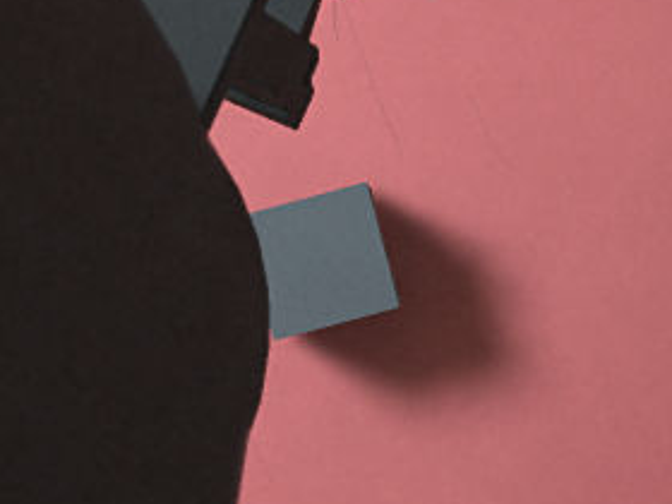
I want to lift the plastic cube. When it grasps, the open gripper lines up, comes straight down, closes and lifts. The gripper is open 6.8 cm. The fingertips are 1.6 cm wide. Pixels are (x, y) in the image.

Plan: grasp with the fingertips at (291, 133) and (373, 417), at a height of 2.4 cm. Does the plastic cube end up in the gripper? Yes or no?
Yes
